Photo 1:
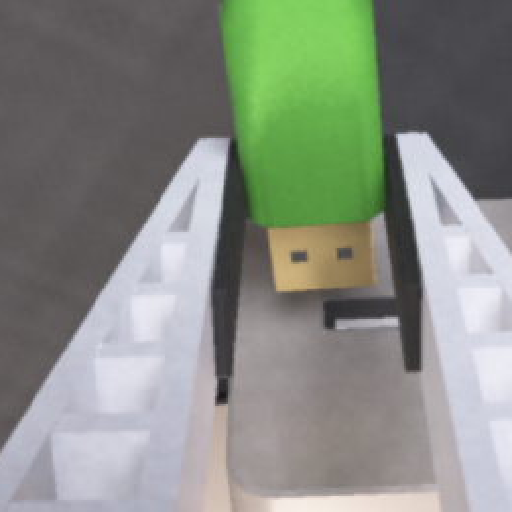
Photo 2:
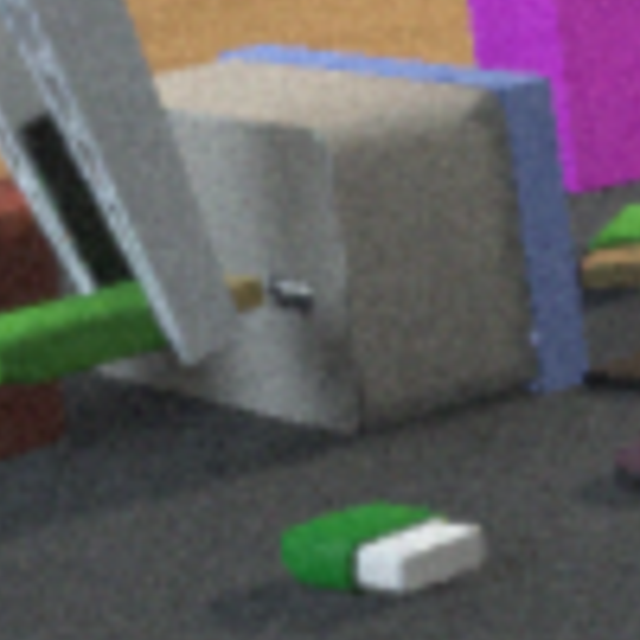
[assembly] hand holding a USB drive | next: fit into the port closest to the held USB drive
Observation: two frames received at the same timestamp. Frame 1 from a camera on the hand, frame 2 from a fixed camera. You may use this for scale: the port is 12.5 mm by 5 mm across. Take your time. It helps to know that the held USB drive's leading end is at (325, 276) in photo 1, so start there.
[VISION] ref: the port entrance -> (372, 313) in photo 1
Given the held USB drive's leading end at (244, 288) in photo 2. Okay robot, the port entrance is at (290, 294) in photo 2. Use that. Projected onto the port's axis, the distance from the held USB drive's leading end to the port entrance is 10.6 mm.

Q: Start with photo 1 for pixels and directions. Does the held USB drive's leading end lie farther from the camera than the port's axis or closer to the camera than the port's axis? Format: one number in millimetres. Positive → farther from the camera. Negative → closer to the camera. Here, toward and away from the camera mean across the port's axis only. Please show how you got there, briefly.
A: Photo 1: tip at (325, 276), port at (372, 313)
Photo 2: tip at (244, 288), port at (290, 294)
Let g be the gap along the axis, d the offset away from photo 1's camera, and s the offset to the right in photo 1
s ≈ -5.7 mm
In photo 1 it looks 4.4 mm out along the axis: 0.7 g + 0.71 d + 0.02 s = 4.4
In photo 2 it looks -2.7 mm across the axis (down is positive): 0.97 d - 0.23 s = -2.7
Solving: g = 10.6 mm, d = -4.1 mm
So: -4.1
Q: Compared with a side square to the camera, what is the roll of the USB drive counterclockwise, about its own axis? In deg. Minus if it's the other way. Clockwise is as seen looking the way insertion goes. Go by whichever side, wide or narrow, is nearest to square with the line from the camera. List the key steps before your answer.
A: Across its tip, its midline runs from (275, 280) to (375, 273)
Square to the camera, that would run from (275, 282) to (375, 271)
So it's rolled about 3° clockwise
So: -3
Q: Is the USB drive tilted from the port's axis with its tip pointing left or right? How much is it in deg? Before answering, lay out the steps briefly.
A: Tip at (325, 276)
30 mm back along its center line: (303, 74)
If it were straight, that would be at (316, 74)
The difference has a component of 13.5 px left
At about 9.37 px/mm, that's 13.5 / 9.37 = 1.4 mm
Its tail end leans asin(1.4 / 30) = 3° that way, so its tip points right
So: 3 degrees right
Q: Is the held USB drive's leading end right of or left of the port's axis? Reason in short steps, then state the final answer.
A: Tip at (325, 276), port at (372, 313)
Gap along the axis ≈ 10.6 mm
Pushed straight in, it lands at (328, 338)
Its miss has a component of 45.3 px left
Scale that way ≈ 7.95 px/mm
Offset = 45.3 / 7.95 = 5.7 mm
So: left
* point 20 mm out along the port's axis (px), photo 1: (371, 193)
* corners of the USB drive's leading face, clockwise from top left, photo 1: (275, 267), (374, 260), (376, 286), (275, 293)
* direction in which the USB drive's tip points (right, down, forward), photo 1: [0.07, 0.78, 0.62]
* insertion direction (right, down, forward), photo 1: [0.02, 0.78, 0.62]
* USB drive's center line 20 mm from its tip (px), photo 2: (128, 320)
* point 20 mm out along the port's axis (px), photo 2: (174, 324)
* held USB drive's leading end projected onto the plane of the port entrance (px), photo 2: (305, 273)
